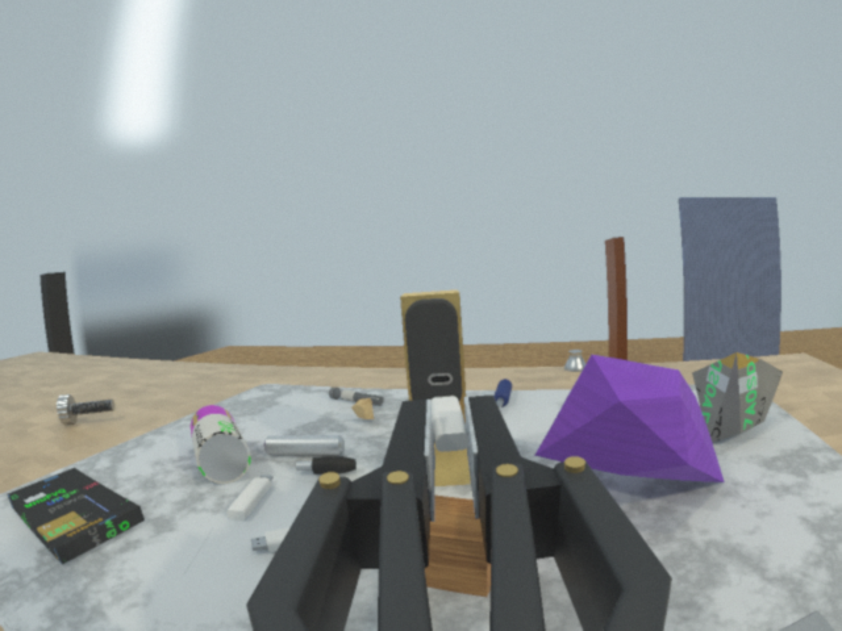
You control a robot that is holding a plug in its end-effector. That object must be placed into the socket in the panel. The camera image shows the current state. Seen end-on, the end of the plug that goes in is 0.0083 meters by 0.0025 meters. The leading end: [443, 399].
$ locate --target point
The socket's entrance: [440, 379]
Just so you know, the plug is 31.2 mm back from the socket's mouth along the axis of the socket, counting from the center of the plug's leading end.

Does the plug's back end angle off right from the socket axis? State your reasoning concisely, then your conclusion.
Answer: Leading end at [443, 399]
30 mm back along its center line: [448, 426]
If it were straight, that would be at [444, 426]
The difference has a component of 4.6 px right
At about 3.03 px/mm, that's 4.6 / 3.03 = 1.5 mm
Its back end leans asin(1.5 / 30) = 3° that way, so its leading end points left
Answer: Yes

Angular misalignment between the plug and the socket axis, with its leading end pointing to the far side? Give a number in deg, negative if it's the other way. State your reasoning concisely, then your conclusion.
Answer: If it were straight, the plug would be seen about 18° from end-on
It's seen about 18° from end-on
Its back end leans 18 - 18 = 0°
Answer: 0

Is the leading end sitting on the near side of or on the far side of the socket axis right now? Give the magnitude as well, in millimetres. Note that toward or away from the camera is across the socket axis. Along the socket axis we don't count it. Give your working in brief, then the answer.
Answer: Leading end at [443, 399], socket at [440, 379]
Gap along the axis ≈ 31.2 mm
Pushed straight in, it lands at [442, 378]
Its miss has a component of 0.4 px to the near side
Scale that way ≈ 2.06 px/mm
Offset = 0.4 / 2.06 = 0.2 mm
Answer: Near side, 0.2 mm

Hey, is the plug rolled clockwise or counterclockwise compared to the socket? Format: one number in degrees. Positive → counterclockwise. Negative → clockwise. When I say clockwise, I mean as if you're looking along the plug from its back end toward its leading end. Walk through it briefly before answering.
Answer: Across its leading end, its midline runs from [432, 399] to [453, 398]
Matched to the socket, that would run from [432, 399] to [453, 398]
So it's rolled about 0°
Answer: 0

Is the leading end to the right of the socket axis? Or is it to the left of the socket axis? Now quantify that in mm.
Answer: Right, 1.0 mm
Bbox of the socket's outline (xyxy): [430, 375, 449, 382]
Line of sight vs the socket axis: 15 deg
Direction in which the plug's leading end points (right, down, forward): [-0.02, -0.10, 0.99]
